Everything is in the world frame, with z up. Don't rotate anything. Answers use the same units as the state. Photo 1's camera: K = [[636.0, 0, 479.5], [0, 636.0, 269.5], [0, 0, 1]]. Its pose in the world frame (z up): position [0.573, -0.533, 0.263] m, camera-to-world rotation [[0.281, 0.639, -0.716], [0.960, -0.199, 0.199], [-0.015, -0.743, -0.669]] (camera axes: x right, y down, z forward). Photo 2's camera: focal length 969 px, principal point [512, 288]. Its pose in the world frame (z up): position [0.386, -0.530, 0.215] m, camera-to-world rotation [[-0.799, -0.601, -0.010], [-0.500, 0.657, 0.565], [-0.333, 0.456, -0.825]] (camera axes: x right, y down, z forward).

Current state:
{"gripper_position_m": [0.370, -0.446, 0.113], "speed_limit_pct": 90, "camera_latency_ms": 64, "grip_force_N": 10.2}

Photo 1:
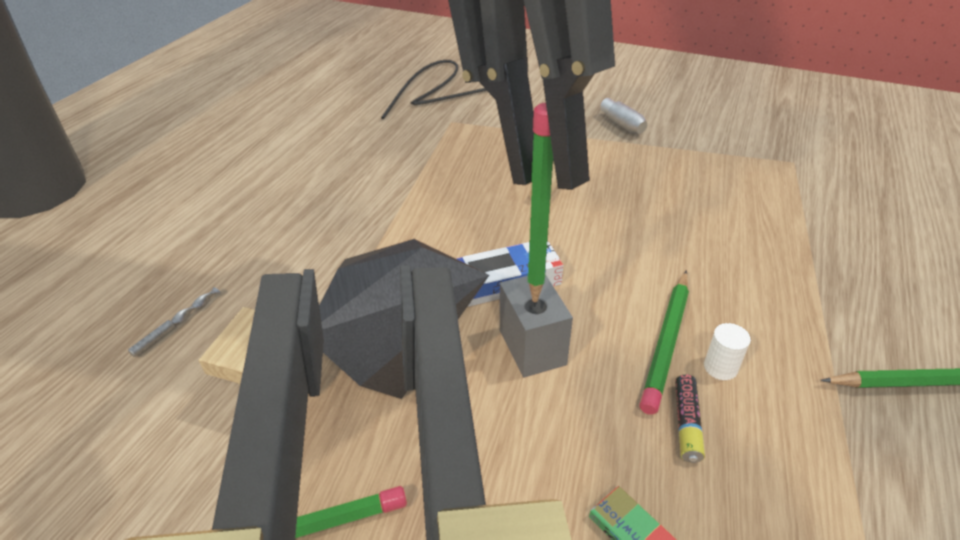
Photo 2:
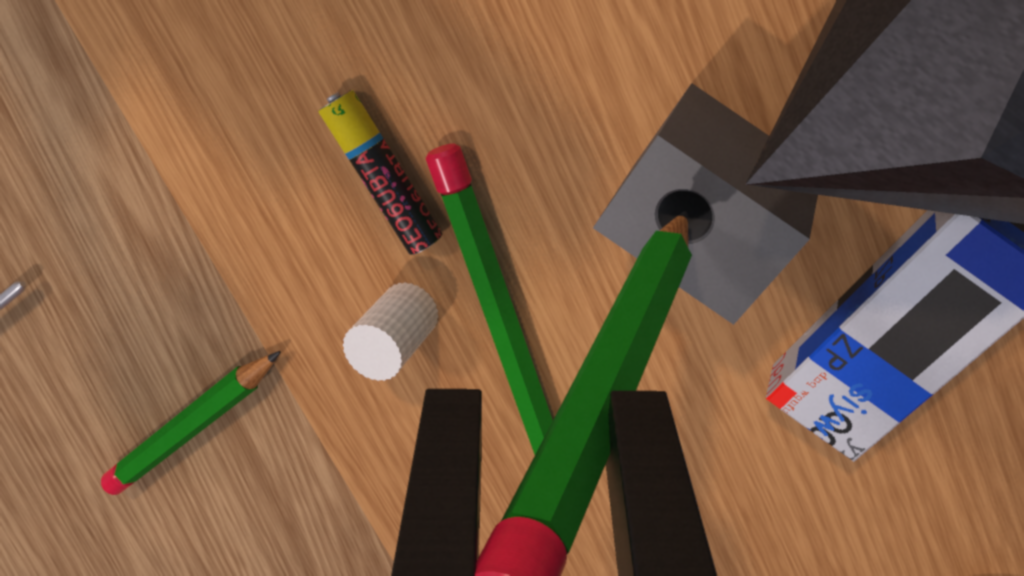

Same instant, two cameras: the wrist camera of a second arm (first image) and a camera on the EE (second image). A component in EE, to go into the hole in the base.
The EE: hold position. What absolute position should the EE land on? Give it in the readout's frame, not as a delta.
[0.370, -0.446, 0.113]
